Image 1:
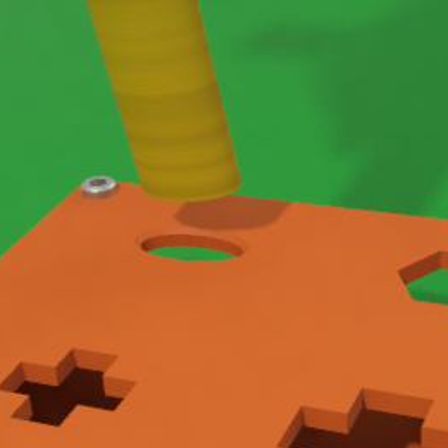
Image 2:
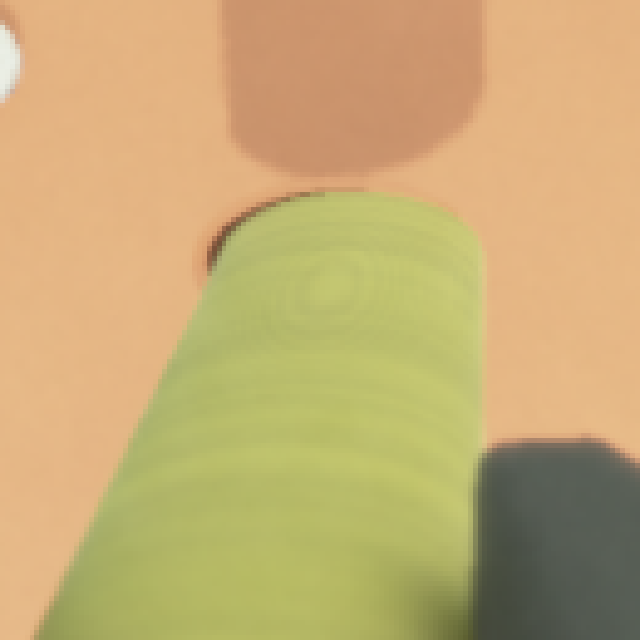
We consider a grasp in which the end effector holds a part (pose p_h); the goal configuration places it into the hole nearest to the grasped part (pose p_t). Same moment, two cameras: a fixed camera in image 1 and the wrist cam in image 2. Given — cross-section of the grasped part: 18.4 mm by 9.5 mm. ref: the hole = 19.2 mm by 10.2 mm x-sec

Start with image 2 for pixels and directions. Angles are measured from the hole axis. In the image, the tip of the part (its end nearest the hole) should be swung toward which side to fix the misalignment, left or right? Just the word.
left
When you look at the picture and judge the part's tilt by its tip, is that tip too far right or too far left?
The tip is too far right.
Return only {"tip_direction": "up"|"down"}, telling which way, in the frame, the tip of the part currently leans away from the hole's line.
{"tip_direction": "up"}
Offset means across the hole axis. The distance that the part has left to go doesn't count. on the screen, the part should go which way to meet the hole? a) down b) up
a
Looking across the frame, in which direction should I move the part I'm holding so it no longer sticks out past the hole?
To the left.
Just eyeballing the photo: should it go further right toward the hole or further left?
It should go further left.
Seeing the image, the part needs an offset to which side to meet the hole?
The left
